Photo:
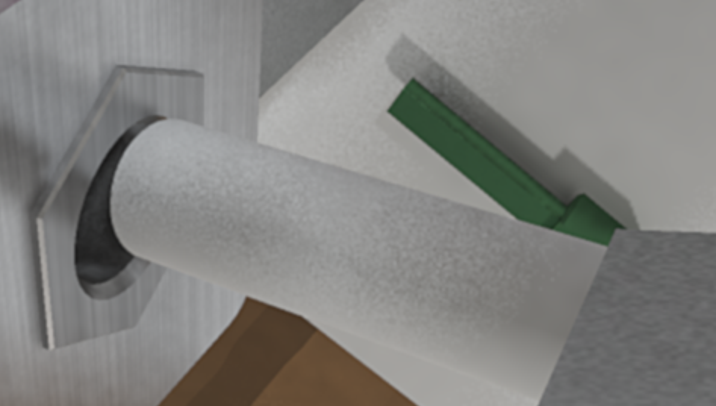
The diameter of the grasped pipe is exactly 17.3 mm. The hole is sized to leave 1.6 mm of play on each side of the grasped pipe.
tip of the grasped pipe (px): [163, 189]
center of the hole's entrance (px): [131, 208]
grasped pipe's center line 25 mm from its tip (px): [327, 243]
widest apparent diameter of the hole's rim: 170 px
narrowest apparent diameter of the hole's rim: 78 px
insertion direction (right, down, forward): [-0.91, -0.36, 0.18]
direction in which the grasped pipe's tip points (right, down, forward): [-0.85, -0.30, 0.44]
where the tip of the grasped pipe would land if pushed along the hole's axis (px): [145, 182]
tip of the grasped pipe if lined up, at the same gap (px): [149, 216]
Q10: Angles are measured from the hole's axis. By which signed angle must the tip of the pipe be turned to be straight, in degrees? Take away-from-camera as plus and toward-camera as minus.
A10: -16°
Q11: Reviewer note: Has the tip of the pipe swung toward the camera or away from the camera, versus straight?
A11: The tip has swung 16° away from the camera.
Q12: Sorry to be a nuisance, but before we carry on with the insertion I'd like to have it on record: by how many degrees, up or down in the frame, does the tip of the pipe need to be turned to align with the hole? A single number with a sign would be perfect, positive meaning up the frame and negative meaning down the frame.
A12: +2°
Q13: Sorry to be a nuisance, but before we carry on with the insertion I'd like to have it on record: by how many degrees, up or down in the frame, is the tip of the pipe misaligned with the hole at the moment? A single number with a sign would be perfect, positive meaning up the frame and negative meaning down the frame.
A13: -2°
